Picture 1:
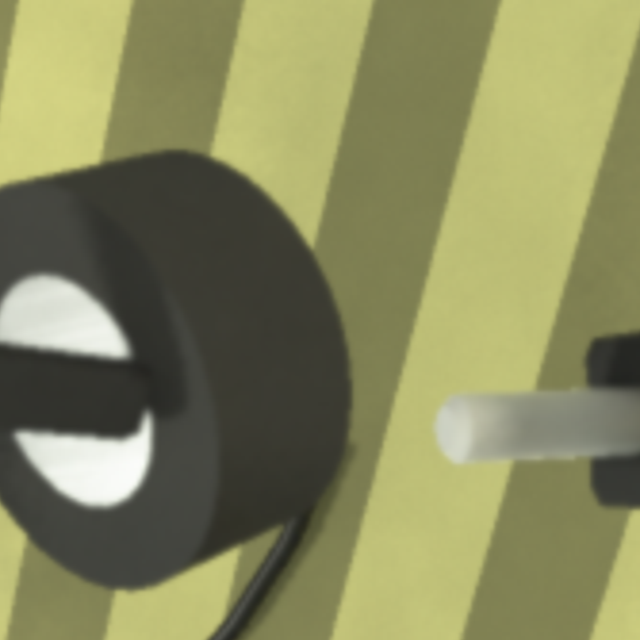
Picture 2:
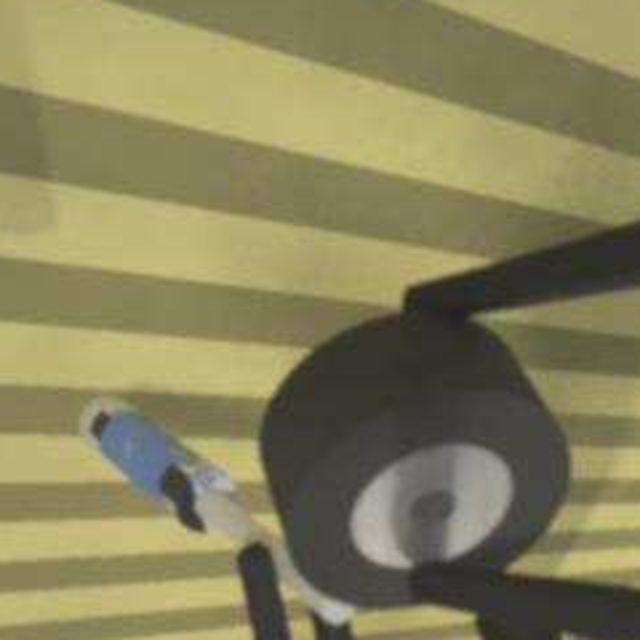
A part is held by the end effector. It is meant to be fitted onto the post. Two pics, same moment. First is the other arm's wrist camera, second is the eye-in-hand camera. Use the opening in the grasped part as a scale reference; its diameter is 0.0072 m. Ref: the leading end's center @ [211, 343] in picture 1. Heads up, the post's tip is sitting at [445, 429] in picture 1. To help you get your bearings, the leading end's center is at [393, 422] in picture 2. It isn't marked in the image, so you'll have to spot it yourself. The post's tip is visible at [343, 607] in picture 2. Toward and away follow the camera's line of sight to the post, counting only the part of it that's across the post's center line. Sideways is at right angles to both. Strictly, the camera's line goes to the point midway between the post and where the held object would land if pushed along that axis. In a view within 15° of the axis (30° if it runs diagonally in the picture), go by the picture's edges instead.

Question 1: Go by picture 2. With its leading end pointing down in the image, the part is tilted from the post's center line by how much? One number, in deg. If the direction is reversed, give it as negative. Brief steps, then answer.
Leading end at [393, 422]
10 mm back along its center line: [413, 466]
If it were straight, that would be at [428, 438]
The difference has a component of 31.1 px down in the image
At about 6.92 px/mm, that's 31.1 / 6.92 = 4.5 mm
Its rear end leans asin(4.5 / 10) = 27° that way, so its leading end points up in the image
Answer: -27
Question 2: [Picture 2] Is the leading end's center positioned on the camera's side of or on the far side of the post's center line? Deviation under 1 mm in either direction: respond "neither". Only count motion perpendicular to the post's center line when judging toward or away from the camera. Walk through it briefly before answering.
Picture 2: leading end at [393, 422], post at [343, 607]
Picture 1: leading end at [211, 343], post at [445, 429]
Let g be the gap along the axis, d the offset away from picture 2's camera, and s the offset downward in picture 2
s ≈ -29.1 mm
In picture 2 it looks -11.0 mm out along the axis: 0.6 g + 0.8 d + 0.11 s = -11.0
In picture 1 it looks 24.6 mm out along the axis: 0.9 g - 0.33 d - 0.27 s = 24.6
Solving: g = 11.8 mm, d = -18.6 mm
Answer: camera's side
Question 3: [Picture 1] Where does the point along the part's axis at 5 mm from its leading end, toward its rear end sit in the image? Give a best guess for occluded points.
[176, 355]
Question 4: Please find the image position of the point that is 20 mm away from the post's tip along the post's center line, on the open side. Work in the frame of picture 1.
[234, 438]
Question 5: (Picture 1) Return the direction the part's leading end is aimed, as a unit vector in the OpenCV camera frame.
[0.59, -0.29, 0.75]
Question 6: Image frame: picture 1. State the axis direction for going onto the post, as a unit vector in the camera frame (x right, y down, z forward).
[0.88, -0.04, 0.47]
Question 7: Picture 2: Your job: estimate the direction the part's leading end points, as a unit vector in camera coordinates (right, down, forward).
[-0.30, -0.64, 0.71]
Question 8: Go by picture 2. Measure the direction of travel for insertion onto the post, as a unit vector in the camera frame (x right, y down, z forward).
[-0.51, -0.23, 0.83]
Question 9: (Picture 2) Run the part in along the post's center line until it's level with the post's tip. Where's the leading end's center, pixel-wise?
[356, 405]
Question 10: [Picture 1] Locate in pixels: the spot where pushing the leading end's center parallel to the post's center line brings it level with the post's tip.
[313, 341]
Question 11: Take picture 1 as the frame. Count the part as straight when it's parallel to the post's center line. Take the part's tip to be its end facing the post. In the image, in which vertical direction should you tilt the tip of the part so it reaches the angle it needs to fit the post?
Down
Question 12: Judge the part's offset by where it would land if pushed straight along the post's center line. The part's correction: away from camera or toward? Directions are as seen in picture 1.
Toward the camera.
